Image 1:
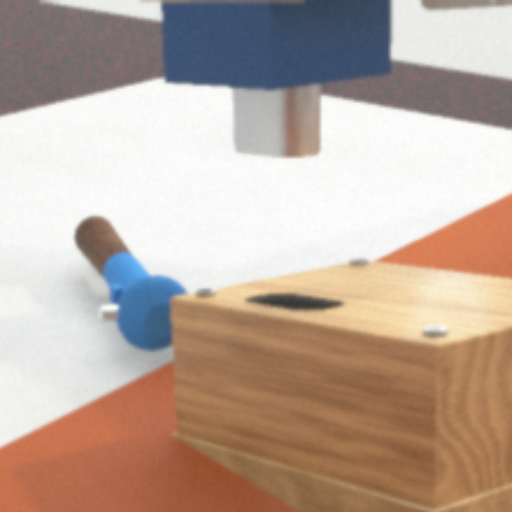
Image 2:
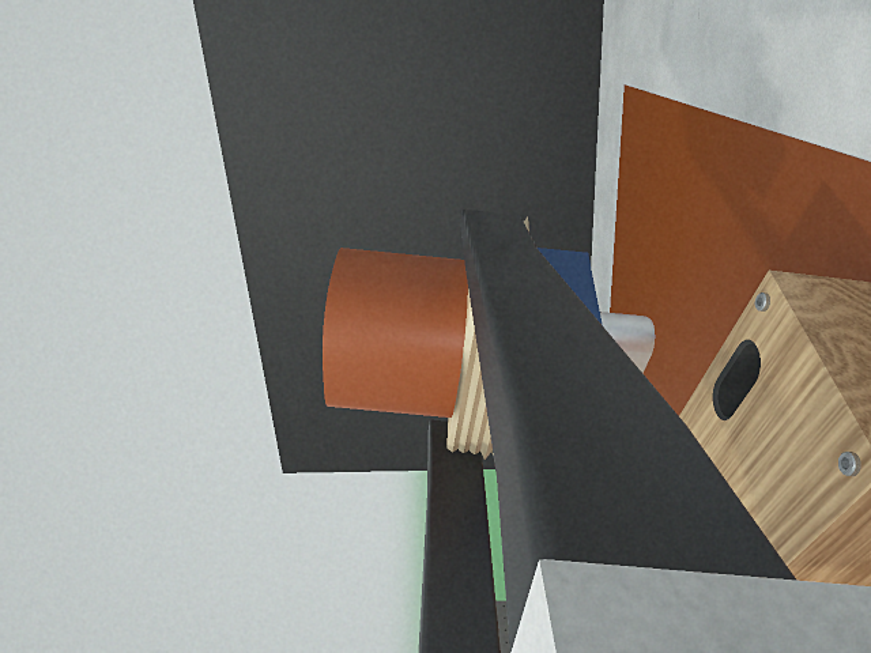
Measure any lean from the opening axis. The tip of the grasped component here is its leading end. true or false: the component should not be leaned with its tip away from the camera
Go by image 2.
false
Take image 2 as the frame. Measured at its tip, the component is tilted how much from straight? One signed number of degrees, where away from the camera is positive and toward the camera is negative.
-3°
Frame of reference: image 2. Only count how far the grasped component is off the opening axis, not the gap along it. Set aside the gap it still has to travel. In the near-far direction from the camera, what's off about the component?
It's too near the camera.
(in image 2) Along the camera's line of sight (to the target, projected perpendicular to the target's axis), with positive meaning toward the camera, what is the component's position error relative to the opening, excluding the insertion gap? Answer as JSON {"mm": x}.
{"mm": 9.5}
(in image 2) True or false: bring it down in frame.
True
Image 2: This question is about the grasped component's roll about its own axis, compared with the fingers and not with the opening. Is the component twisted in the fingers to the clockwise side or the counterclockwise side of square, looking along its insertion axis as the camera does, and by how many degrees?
the clockwise side, 15 degrees
